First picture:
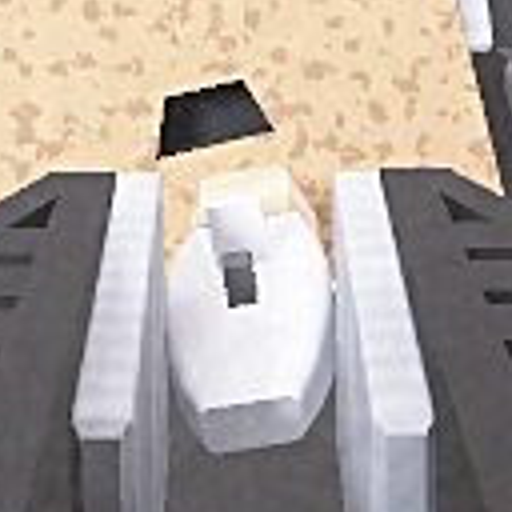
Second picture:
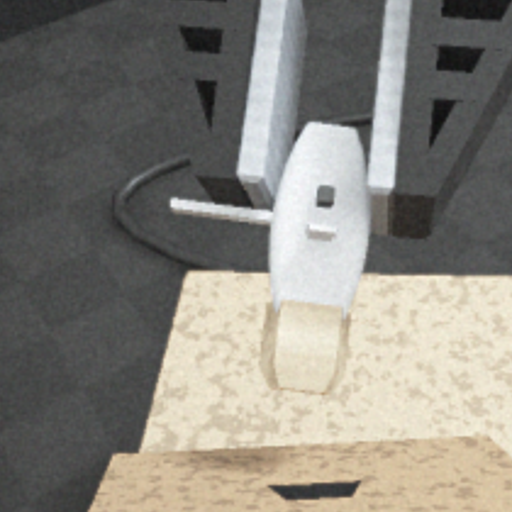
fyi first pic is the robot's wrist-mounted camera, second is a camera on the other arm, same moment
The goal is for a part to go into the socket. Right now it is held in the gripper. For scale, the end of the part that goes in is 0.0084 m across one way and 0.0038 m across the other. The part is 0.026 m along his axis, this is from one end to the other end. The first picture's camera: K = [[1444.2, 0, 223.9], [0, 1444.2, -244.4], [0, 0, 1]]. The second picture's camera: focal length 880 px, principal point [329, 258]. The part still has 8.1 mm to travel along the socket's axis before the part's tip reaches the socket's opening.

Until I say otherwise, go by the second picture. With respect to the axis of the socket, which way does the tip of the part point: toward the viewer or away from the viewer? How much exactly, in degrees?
Toward, 17°

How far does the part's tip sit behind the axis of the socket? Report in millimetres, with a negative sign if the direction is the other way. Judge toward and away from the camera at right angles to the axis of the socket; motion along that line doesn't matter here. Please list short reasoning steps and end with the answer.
Tip at [300, 391], socket at [317, 490]
Gap along the axis ≈ 8.1 mm
Pushed straight in, it lands at [302, 475]
Its miss has a component of 16.1 px away from the viewer
Scale that way ≈ 3.73 px/mm
Offset = 16.1 / 3.73 = 4.3 mm
Answer: 4.3

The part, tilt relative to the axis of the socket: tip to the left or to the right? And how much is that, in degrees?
Left, 8°

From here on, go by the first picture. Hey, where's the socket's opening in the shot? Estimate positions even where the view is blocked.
[209, 116]

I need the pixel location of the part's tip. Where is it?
[248, 189]

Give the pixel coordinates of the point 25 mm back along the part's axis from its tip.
[252, 413]

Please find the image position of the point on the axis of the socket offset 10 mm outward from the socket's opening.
[222, 128]

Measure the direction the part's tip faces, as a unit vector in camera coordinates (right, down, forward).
[0.01, -0.14, 0.99]

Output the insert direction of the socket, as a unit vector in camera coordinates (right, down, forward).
[-0.09, 0.17, 0.98]

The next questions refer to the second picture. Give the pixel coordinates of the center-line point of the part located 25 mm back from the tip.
[330, 138]

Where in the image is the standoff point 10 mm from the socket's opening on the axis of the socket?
[314, 380]

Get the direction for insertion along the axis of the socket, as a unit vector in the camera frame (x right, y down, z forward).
[0.02, 1.00, 0.09]

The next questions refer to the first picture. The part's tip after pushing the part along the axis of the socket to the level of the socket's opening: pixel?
[236, 175]
